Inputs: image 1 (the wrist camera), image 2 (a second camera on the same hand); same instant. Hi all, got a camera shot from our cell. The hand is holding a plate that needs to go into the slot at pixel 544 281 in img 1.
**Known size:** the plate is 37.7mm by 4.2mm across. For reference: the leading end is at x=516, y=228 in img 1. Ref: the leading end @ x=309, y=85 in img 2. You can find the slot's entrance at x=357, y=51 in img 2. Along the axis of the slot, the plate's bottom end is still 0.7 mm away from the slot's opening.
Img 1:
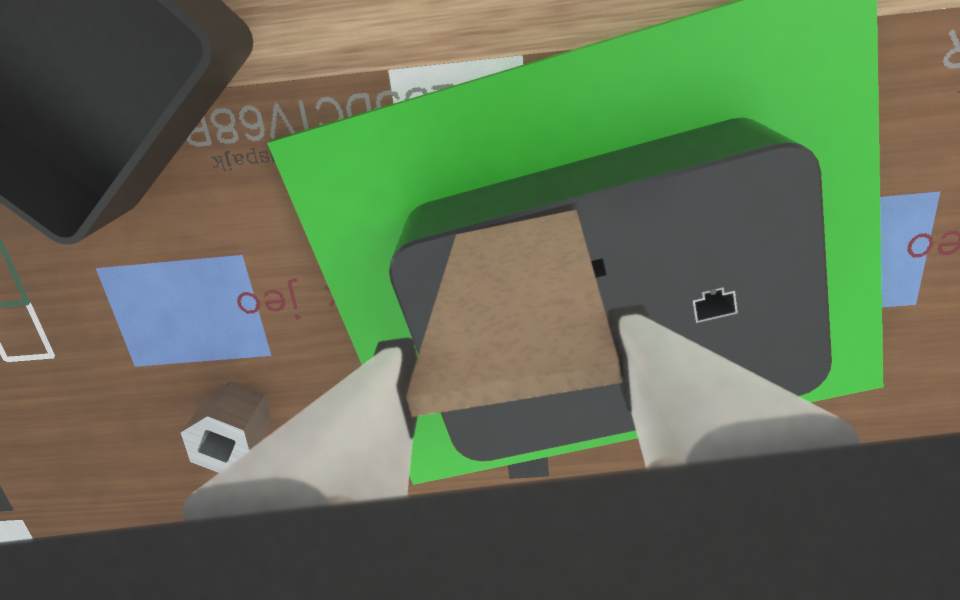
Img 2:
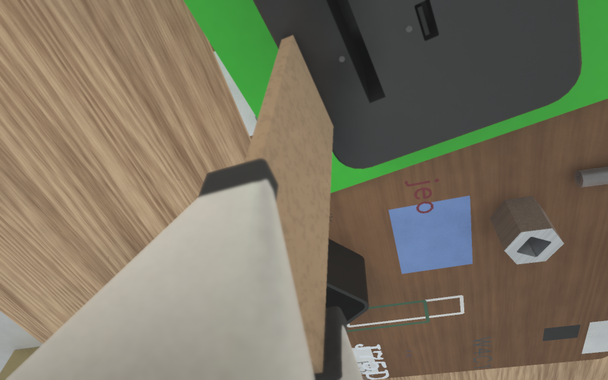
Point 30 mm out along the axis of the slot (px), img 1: x=551, y=325
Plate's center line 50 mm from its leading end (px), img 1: x=514, y=290
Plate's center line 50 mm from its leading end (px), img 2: x=296, y=174
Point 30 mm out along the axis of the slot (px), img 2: x=364, y=91
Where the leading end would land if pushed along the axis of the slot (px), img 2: x=309, y=84
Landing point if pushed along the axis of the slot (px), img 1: x=516, y=227

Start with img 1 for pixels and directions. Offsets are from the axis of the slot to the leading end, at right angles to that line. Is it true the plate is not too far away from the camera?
Yes

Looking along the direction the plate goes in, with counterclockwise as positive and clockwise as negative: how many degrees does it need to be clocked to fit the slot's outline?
3°

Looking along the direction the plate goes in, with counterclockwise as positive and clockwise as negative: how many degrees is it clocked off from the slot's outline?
-3°

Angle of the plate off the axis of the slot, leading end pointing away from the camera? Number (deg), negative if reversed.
3

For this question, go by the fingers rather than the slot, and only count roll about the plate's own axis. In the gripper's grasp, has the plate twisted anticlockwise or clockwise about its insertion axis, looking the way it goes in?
Anticlockwise

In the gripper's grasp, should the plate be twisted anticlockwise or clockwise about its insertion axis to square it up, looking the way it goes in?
Clockwise

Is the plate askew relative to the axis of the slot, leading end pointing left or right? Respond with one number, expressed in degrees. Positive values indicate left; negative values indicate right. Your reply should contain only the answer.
-2

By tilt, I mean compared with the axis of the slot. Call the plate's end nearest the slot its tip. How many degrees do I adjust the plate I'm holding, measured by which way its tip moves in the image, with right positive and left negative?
-2°

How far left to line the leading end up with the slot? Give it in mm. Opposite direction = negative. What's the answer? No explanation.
-6.4

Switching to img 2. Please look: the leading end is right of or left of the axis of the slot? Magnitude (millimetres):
Left, 17.3 mm

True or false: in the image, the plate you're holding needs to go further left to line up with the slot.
False

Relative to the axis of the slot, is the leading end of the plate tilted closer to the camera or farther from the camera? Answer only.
Closer
